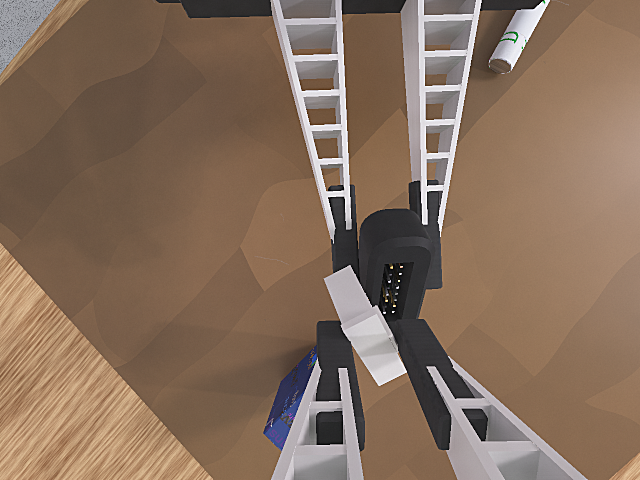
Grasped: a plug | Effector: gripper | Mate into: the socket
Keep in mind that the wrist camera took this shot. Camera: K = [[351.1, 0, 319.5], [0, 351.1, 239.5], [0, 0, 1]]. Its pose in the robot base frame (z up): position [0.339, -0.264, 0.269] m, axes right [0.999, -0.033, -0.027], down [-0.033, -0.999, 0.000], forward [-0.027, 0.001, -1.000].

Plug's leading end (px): (352, 299)
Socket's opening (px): (393, 294)
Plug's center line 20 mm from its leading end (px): (376, 351)
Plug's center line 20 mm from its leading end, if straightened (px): (365, 357)

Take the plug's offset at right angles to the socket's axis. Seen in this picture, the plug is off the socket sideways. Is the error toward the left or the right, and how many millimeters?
Toward the left, 12.6 mm

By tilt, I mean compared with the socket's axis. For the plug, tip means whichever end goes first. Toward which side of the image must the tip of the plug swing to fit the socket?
Right

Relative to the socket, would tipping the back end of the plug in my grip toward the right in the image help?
No

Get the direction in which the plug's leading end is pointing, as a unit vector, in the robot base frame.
[-0.24, 0.55, -0.80]

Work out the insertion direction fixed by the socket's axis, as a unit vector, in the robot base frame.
[-0.09, 0.63, -0.77]

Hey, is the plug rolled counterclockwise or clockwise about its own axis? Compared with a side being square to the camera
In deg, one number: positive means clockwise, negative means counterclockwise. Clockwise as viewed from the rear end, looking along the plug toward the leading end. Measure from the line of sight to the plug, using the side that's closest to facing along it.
-3

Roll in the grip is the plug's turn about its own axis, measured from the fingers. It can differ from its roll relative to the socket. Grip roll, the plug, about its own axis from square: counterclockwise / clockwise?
Counterclockwise

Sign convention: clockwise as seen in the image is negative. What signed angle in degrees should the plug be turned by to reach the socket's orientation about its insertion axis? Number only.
-23

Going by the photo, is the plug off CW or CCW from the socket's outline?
It's off 23° CCW.

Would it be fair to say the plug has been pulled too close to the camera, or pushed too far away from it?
pulled

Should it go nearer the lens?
No
